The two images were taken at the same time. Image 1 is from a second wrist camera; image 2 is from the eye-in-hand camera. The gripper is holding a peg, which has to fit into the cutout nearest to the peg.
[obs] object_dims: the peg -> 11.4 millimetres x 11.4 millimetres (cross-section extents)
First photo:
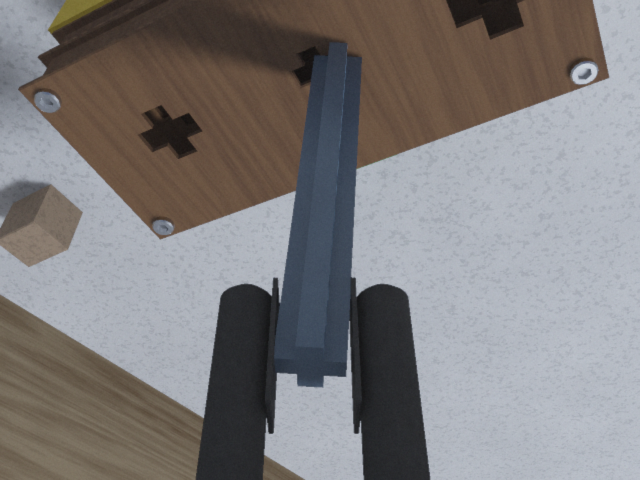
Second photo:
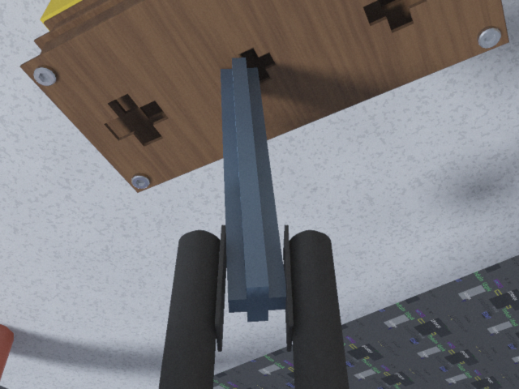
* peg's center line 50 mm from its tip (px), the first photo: (324, 208)
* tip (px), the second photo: (239, 74)

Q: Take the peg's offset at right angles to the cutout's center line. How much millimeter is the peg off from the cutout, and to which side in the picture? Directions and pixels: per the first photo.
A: 4.9 mm to the right

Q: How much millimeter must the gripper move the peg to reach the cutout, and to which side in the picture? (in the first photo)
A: 4.9 mm to the left

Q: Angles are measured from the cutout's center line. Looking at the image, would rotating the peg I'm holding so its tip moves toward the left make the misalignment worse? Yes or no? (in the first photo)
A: No

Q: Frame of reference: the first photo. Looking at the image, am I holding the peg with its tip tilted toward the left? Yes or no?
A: No

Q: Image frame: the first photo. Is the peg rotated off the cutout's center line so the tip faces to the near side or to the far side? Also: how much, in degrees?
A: near side, 1°
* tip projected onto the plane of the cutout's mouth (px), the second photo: (239, 73)
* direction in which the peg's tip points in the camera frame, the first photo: [0.07, -0.73, 0.68]
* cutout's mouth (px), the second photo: (255, 67)

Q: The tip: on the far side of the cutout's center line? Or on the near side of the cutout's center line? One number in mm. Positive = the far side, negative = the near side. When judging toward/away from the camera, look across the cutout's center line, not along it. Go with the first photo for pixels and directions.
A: -2.3

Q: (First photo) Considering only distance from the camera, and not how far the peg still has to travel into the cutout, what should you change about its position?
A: Move it farther from the camera
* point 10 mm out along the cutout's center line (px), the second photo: (256, 85)
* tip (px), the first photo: (338, 63)
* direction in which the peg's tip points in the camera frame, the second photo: [-0.07, -0.68, 0.73]
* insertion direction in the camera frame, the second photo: [-0.03, -0.70, 0.71]
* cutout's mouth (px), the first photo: (317, 70)
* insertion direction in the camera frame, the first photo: [0.03, -0.72, 0.70]

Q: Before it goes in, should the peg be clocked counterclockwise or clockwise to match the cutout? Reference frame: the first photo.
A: counterclockwise

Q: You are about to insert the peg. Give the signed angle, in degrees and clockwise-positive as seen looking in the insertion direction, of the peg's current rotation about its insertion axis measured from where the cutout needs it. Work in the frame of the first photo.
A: +26°
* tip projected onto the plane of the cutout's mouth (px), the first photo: (338, 62)

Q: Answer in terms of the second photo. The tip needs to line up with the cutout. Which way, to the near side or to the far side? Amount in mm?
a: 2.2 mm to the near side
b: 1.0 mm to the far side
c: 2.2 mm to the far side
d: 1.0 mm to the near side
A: a

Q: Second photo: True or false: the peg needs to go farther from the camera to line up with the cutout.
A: False

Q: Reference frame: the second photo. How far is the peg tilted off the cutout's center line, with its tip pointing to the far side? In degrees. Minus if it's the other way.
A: 1
